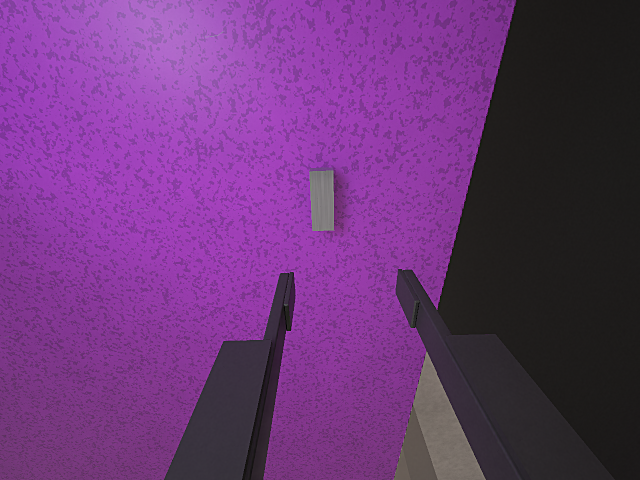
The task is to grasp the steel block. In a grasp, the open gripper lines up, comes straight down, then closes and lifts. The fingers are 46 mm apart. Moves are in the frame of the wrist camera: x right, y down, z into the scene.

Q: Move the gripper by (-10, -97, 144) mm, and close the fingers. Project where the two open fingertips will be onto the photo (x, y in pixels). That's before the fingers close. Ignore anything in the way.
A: (298, 163) and (344, 162)

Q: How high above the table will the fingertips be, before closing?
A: 4 mm

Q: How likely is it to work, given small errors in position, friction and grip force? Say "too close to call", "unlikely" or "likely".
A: too close to call

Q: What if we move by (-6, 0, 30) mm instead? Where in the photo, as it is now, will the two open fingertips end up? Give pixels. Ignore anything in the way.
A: (288, 274) and (369, 272)

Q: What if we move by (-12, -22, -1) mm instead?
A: (266, 236) and (369, 233)

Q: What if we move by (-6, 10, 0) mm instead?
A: (281, 306) and (383, 303)

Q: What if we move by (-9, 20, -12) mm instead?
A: (269, 336) and (382, 333)
